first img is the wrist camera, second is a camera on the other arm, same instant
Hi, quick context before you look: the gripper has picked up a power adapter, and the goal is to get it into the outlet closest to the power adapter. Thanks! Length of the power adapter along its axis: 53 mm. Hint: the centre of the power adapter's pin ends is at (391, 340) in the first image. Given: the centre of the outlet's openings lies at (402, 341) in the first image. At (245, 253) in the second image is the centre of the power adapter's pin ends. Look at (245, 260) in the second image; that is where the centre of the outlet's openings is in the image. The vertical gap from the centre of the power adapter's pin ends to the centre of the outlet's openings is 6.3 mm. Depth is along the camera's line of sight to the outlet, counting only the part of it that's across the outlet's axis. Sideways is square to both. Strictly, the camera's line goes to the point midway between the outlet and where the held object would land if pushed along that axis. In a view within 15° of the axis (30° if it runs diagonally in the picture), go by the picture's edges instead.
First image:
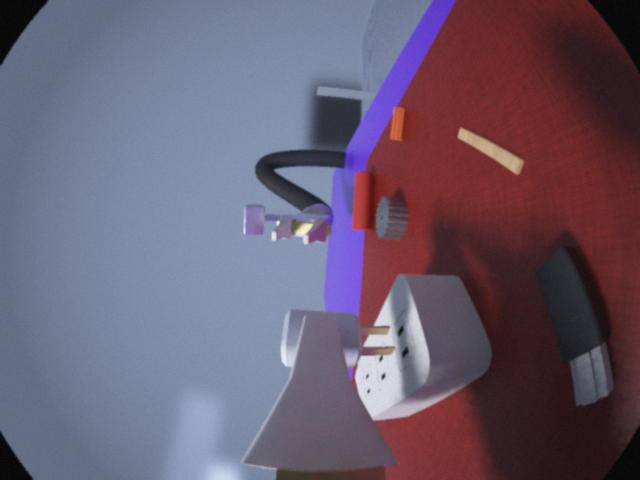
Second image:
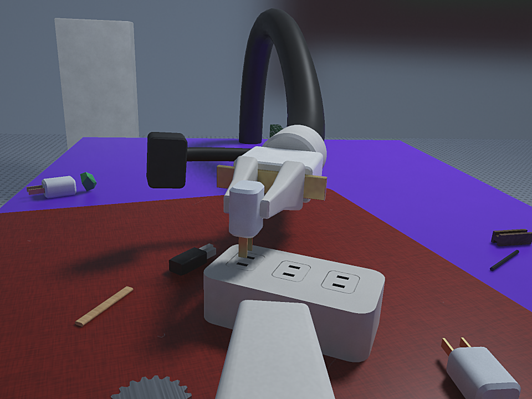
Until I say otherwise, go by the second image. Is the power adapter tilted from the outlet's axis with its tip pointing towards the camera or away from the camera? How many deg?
0°
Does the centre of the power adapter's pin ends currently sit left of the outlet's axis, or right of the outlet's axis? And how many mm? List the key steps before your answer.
Tip at (245, 253), outlet at (245, 260)
Gap along the axis ≈ 6.3 mm
Pushed straight in, it lands at (245, 261)
Its miss has a component of 0.6 px left
Scale that way ≈ 1.34 px/mm
Offset = 0.6 / 1.34 = 0.4 mm
Final answer: Left, 0.4 mm
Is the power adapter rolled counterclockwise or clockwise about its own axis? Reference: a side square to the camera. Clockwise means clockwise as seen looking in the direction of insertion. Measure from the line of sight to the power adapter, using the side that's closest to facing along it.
Clockwise
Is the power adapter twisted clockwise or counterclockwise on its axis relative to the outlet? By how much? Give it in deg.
Counterclockwise, 6°
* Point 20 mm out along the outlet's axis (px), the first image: (365, 342)
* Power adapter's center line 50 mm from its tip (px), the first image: (290, 337)
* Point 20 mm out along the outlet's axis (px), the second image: (246, 236)
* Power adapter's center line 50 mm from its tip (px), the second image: (247, 189)
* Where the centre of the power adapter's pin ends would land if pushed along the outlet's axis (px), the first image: (402, 339)
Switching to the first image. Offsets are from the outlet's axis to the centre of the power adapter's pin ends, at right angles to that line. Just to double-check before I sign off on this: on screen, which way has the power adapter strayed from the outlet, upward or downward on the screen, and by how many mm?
Upward, 1.0 mm
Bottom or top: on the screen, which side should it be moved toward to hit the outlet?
bottom
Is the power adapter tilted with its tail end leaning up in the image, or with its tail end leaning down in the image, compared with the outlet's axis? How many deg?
0°
